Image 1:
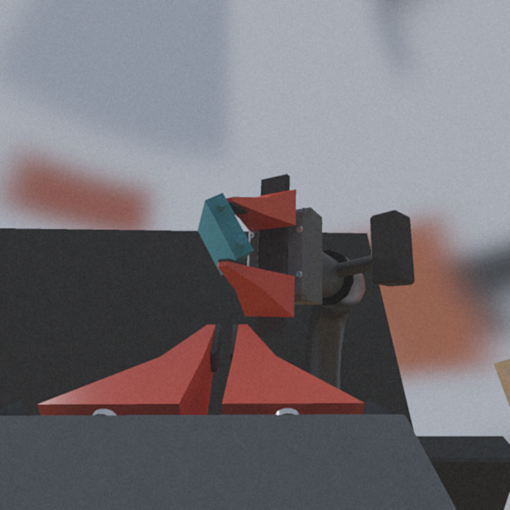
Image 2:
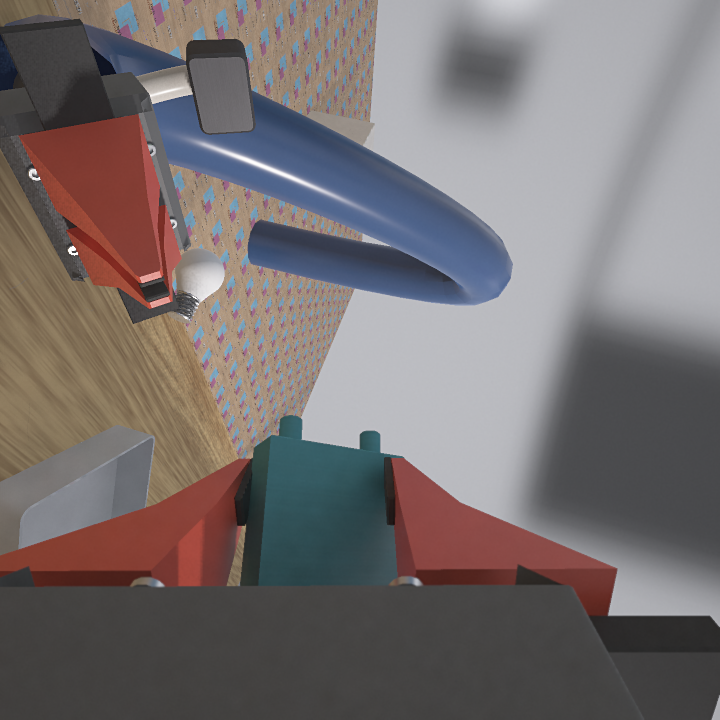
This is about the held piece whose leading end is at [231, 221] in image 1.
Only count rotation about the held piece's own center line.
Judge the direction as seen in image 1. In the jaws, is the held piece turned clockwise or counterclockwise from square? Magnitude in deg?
counterclockwise, 32 degrees
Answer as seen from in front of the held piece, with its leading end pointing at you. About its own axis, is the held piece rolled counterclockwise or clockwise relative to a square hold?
counterclockwise
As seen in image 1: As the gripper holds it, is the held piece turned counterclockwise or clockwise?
counterclockwise
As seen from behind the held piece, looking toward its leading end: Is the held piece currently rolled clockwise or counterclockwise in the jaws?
clockwise
